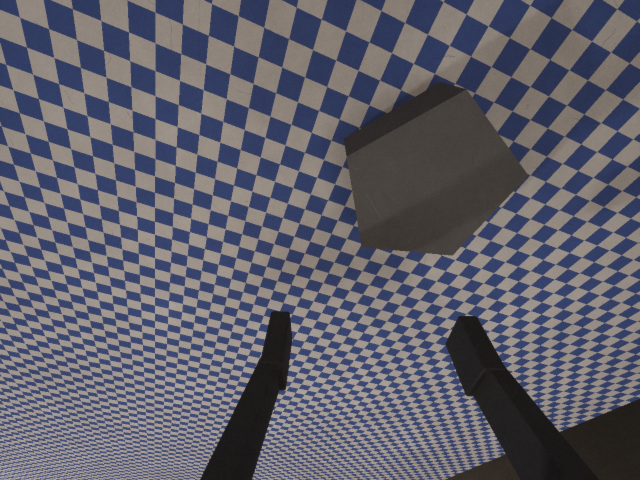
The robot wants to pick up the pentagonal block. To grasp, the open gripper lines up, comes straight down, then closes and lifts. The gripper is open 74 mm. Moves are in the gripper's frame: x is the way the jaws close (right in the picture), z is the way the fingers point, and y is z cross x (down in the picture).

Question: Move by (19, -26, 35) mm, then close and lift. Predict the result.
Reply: It's held firmly, and lifts cleanly.
